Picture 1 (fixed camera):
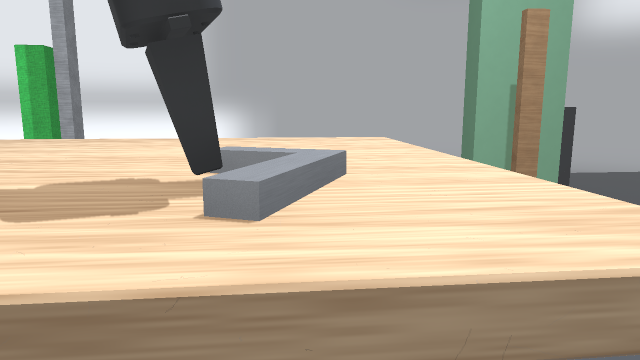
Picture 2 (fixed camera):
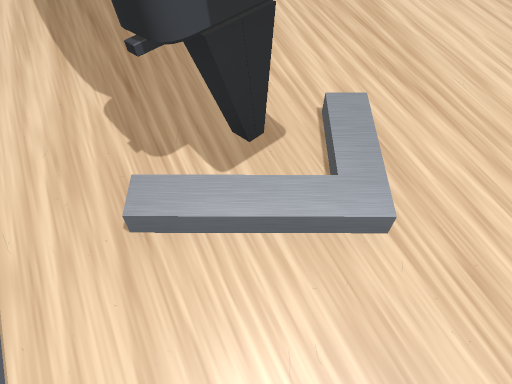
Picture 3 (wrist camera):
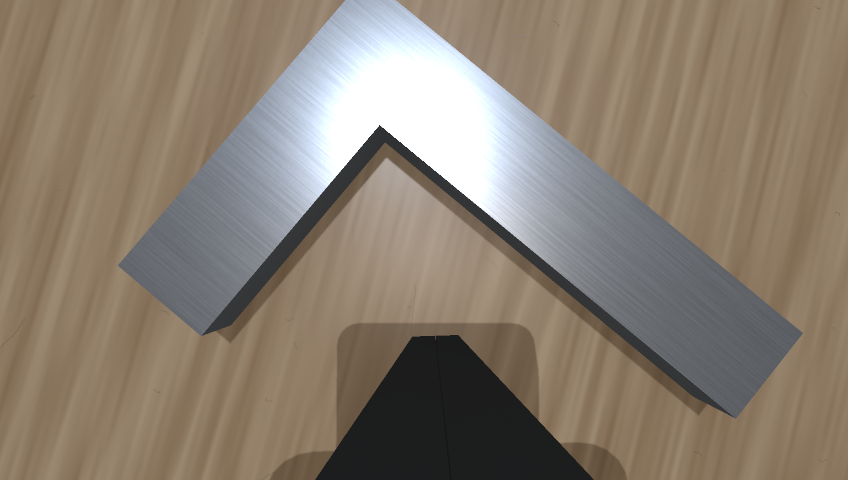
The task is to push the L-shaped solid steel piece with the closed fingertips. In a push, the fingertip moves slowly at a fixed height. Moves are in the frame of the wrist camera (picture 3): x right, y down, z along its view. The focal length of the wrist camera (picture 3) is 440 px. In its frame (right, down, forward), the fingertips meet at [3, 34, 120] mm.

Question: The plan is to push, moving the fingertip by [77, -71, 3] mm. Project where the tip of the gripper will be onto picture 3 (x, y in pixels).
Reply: [711, 109]

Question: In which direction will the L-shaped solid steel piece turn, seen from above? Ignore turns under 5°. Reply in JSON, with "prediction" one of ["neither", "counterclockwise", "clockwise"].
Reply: {"prediction": "counterclockwise"}

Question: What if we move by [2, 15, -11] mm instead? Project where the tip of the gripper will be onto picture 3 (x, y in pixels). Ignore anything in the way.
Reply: [443, 435]

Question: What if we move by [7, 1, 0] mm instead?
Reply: [461, 369]
